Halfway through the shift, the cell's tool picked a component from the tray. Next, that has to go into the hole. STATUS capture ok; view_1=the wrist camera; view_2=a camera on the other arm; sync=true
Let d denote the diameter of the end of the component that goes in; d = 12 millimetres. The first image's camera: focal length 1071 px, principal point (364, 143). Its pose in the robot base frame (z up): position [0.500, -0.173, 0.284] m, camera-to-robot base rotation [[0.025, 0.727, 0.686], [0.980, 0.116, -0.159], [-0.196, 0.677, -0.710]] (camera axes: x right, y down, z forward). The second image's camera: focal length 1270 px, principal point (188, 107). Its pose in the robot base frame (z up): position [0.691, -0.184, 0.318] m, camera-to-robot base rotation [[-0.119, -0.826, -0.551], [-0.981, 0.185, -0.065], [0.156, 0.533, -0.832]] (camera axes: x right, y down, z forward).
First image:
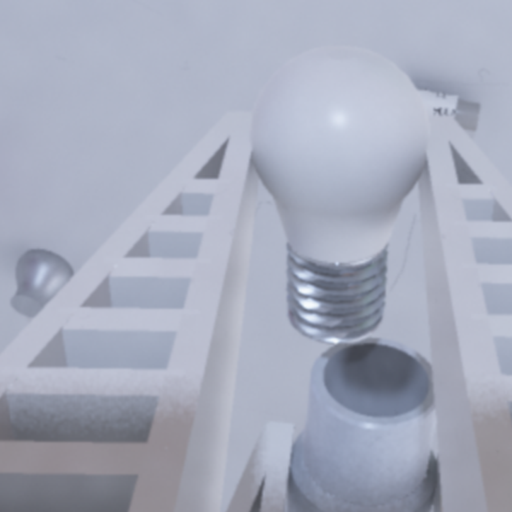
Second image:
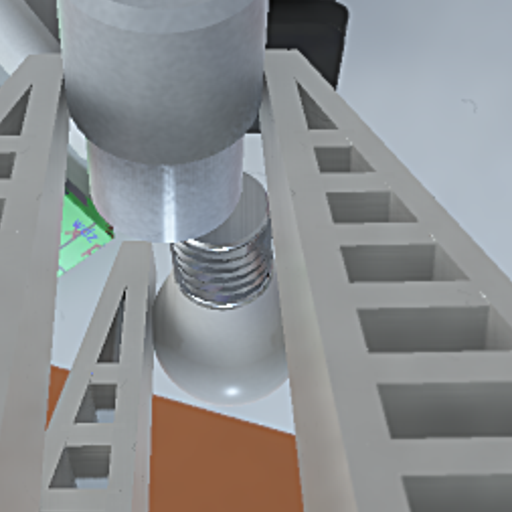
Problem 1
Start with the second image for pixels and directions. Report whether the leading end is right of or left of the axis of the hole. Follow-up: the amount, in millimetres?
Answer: 5.7 mm right
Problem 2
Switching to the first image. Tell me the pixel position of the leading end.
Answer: (335, 314)
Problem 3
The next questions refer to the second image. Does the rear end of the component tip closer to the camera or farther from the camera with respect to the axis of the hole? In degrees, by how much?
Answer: 1° farther
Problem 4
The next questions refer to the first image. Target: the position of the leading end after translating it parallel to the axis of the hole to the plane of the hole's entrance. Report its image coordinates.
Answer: (330, 359)
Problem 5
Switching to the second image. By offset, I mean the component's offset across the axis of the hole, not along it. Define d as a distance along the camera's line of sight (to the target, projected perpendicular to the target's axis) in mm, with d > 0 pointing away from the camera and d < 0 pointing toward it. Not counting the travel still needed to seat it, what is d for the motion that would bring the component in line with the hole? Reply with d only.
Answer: -2.8
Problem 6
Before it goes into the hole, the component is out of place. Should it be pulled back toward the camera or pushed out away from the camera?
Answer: Pulled back
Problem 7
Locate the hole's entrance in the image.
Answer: (165, 184)
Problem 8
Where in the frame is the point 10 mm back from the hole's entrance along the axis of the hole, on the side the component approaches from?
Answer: (166, 241)
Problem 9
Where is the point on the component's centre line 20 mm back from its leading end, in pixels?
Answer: (226, 304)
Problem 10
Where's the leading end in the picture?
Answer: (218, 205)
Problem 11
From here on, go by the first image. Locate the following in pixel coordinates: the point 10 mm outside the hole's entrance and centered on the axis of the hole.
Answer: (385, 314)
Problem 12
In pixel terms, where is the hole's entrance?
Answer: (376, 378)
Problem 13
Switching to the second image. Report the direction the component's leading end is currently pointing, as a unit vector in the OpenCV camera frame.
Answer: [-0.07, -0.67, -0.74]
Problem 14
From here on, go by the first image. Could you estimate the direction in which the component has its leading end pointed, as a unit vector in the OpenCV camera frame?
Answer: [-0.03, 0.87, 0.49]
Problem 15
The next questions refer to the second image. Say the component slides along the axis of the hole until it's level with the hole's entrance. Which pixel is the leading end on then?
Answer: (219, 164)
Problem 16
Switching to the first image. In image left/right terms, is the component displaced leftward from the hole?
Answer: Yes
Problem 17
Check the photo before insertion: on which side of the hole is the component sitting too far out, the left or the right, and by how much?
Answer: The left, 5.9 mm
